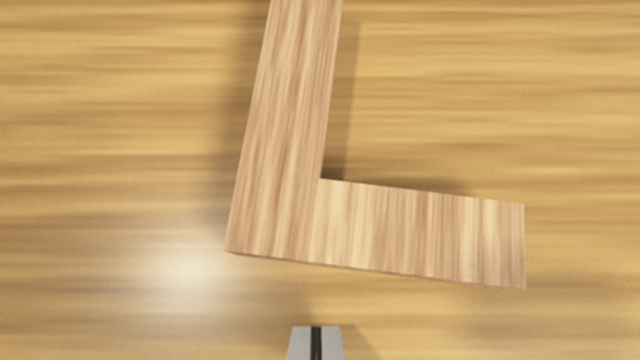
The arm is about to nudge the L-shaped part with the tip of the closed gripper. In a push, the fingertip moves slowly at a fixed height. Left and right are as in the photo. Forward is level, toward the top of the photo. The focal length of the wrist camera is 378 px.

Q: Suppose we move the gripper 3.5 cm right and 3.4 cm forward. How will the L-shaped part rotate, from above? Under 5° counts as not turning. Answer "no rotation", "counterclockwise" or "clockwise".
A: counterclockwise
